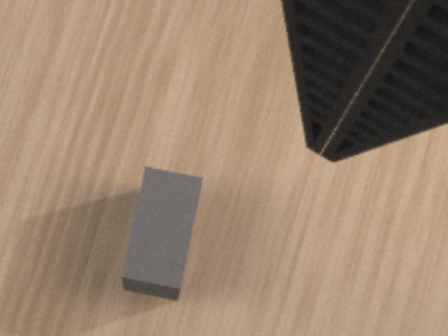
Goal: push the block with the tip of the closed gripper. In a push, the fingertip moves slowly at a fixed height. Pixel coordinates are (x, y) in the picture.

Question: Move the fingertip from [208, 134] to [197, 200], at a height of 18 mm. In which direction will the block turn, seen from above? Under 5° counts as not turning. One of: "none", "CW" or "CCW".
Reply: CW
